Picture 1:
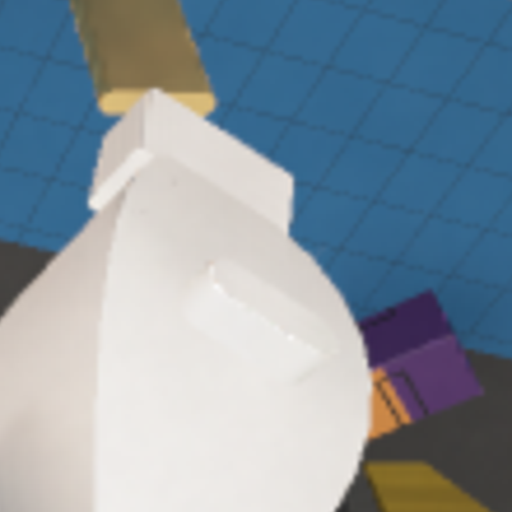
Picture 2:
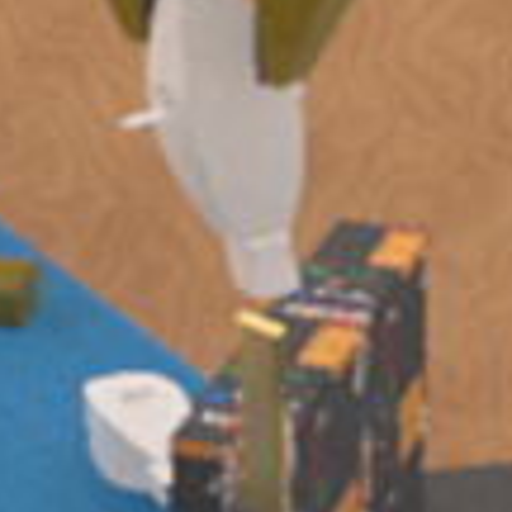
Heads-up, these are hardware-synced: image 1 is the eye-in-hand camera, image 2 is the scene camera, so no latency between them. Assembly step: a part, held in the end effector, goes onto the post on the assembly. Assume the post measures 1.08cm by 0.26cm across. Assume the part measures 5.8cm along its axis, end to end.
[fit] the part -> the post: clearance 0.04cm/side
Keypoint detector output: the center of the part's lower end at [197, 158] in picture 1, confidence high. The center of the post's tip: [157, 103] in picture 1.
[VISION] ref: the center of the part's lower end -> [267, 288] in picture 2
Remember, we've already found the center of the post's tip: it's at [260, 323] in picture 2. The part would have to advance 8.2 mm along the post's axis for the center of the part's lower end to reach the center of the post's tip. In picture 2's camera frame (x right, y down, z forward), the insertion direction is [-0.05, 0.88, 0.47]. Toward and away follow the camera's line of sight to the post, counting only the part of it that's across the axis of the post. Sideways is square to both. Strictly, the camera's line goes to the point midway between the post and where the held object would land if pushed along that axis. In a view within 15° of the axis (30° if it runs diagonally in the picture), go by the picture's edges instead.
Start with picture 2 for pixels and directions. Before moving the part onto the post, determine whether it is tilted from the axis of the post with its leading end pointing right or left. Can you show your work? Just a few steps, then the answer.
Leading end at [267, 288]
50 mm back along its center line: [204, 26]
If it were straight, that would be at [260, 36]
The difference has a component of 56.5 px left
At about 5.69 px/mm, that's 56.5 / 5.69 = 9.9 mm
Its rear end leans asin(9.9 / 50) = 11° that way, so its leading end points right
Answer: Right
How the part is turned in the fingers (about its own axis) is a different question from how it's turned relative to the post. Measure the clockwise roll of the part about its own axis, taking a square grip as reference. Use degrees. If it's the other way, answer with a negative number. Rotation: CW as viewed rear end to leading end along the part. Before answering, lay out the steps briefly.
Across its leading end, its midline runs from [248, 294] to [285, 282]
Square in the fingers, that would run from [253, 295] to [280, 281]
So it's rolled about 26° clockwise
Answer: 26
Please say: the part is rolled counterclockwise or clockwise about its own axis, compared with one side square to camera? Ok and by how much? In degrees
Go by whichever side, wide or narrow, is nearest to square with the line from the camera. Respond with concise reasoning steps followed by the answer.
Across its leading end, its midline runs from [248, 294] to [285, 282]
Square to the camera, that would run from [247, 293] to [287, 283]
So it's rolled about 17° counterclockwise
Answer: Counterclockwise, 17°
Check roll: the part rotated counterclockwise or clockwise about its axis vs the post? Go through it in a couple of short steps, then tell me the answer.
Across its leading end, its midline runs from [248, 294] to [285, 282]
Matched to the post, that would run from [253, 295] to [281, 281]
So it's rolled about 25° clockwise
Answer: Clockwise
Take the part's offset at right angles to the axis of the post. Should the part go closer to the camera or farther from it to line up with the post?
Farther
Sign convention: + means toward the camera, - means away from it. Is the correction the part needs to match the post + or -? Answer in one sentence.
The correction is -.
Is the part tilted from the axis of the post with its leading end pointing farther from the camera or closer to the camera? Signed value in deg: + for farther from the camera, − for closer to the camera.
-13
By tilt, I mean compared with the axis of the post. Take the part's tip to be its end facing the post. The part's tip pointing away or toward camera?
toward
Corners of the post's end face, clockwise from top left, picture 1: [103, 90], [217, 93], [211, 116], [98, 114]
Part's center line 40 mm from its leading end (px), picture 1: [147, 451]
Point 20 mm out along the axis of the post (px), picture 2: [257, 227]
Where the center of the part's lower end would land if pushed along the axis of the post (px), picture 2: [268, 327]
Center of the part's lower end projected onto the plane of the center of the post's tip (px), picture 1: [179, 105]
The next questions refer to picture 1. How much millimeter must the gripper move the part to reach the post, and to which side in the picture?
1.8 mm to the left
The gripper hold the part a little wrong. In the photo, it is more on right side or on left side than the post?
Right side
